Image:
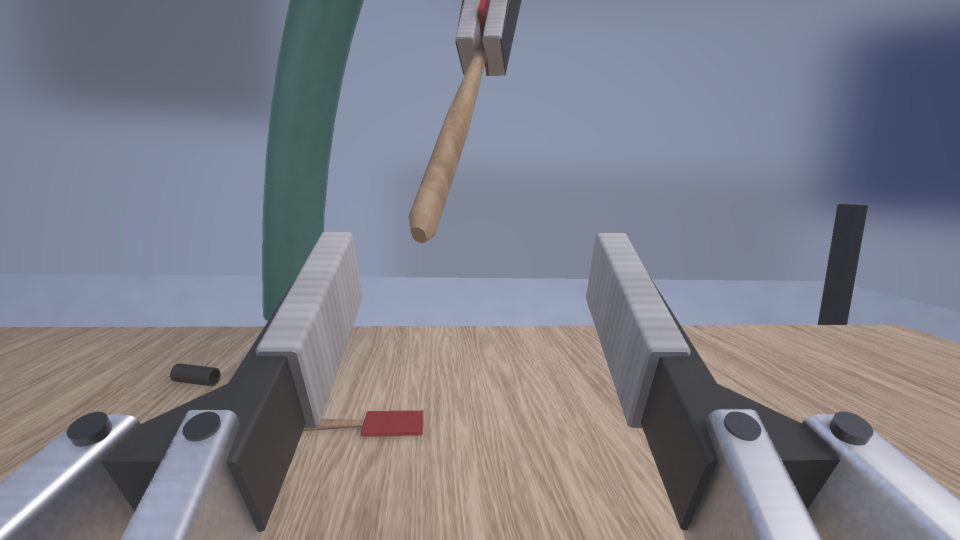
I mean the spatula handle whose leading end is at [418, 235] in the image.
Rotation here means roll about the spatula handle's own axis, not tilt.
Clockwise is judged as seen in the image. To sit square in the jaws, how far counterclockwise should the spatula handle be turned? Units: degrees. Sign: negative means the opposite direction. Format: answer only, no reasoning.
+0.2
